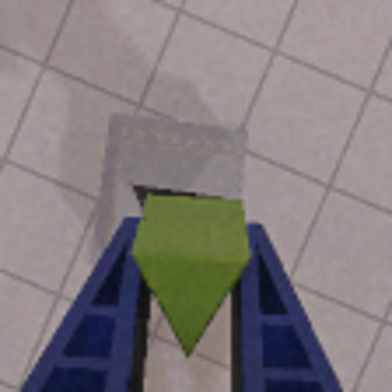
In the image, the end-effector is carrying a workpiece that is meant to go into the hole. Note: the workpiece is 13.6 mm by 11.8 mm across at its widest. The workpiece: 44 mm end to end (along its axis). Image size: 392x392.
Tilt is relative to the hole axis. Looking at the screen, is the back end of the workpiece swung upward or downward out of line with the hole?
upward
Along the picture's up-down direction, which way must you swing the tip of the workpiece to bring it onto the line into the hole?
Upward
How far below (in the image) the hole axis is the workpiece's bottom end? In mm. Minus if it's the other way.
-0.7
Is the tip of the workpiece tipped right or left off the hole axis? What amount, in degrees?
Right, 5°
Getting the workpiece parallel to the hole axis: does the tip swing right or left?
Left
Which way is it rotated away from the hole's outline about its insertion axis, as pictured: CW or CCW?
CCW
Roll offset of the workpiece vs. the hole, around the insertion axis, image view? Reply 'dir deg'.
ccw 6
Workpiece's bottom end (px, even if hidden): (194, 224)
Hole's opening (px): (175, 218)
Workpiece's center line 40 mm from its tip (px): (190, 283)
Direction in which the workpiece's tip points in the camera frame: [0.09, 0.04, 1.00]
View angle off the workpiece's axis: 10°
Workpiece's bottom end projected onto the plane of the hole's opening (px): (190, 213)
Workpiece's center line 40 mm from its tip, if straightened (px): (220, 299)
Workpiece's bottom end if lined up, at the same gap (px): (178, 229)
